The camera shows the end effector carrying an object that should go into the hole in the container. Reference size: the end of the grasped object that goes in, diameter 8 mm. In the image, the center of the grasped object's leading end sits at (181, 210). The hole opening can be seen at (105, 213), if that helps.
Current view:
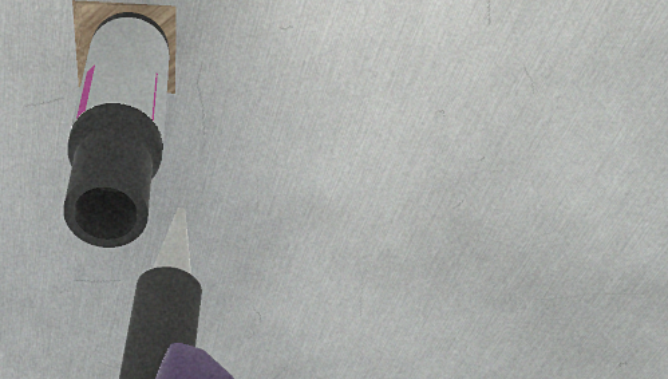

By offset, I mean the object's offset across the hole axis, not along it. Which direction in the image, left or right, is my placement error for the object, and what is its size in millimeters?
Right, 15.3 mm
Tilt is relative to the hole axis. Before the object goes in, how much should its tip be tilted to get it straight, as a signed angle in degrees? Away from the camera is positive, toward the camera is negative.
+9.3°
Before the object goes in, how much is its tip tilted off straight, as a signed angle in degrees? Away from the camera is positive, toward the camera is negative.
-9.3°
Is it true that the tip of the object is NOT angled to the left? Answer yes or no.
yes
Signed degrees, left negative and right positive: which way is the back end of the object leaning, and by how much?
-4.0°
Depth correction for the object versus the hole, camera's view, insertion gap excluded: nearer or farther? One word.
farther
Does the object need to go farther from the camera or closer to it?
Farther from the camera, by 15.5 mm.
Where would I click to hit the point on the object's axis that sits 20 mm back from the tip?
(169, 288)
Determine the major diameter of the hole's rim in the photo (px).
64
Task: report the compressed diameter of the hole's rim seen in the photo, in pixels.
52
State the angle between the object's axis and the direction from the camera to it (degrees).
44.0
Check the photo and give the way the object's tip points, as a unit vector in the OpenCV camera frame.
[0.12, -0.77, 0.63]
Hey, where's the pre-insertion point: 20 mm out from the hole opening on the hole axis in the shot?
(97, 271)
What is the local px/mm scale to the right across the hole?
4.6
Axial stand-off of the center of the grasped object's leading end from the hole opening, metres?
0.0181 m
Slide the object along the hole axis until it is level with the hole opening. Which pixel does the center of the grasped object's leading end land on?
(182, 160)
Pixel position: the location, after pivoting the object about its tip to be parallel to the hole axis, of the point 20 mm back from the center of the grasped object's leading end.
(179, 276)
